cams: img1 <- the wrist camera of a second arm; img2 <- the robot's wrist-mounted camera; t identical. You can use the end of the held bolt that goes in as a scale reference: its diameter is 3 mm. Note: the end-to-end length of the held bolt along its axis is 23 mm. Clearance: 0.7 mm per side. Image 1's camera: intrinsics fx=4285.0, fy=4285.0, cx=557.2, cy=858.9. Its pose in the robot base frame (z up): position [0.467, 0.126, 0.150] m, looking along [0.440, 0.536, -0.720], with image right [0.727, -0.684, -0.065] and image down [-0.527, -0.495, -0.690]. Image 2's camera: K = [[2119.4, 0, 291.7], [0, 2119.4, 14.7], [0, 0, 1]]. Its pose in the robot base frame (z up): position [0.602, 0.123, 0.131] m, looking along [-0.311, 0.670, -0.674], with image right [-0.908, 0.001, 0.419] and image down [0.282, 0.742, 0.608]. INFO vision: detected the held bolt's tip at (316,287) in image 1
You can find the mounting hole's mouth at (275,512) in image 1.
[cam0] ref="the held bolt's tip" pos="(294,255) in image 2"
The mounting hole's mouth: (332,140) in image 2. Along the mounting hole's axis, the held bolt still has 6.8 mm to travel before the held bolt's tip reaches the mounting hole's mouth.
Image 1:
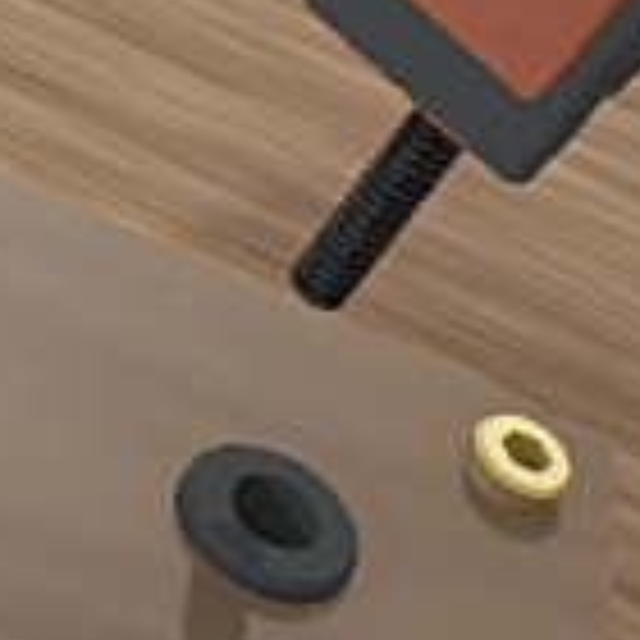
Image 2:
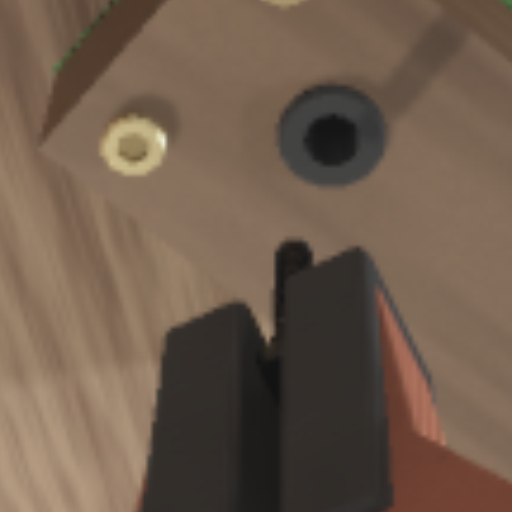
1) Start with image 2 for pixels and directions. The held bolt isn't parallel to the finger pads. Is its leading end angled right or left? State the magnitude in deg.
Hard to tell from this view: probably between 17° left and 14° right. I'd look again from closer, or from another side.
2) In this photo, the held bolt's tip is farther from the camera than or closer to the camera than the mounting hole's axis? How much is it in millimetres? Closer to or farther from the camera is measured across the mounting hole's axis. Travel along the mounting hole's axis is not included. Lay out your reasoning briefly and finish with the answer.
Image 2: leading end at (294,255), mounting hole at (332,140)
Image 1: leading end at (316,287), mounting hole at (275,512)
Let g be the gap along the axis, d the offset away from image 2's camera, and s the offset to the right in image 2
s ≈ -3.5 mm
In image 2 it looks 8.6 mm out along the axis: 0.4 g + 0.92 d + 0.02 s = 8.6
In image 1 it looks 9.2 mm out along the axis: 0.78 g + 0.3 d - 0.55 s = 9.2
Solving: g = 6.8 mm, d = 6.4 mm
Answer: Farther, 6.4 mm
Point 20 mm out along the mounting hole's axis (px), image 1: (484,197)
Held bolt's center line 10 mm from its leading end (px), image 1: (431,138)
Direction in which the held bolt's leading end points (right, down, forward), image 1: [-0.53, 0.55, 0.65]
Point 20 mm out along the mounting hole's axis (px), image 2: (342,253)
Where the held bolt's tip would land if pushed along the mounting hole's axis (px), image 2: (293,216)
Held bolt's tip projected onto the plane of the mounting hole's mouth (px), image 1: (250,391)
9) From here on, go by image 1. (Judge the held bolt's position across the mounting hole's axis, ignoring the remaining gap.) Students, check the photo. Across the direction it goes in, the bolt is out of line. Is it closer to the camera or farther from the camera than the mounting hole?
Farther
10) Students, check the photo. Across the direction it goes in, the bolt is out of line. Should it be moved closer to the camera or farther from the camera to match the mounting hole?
Closer
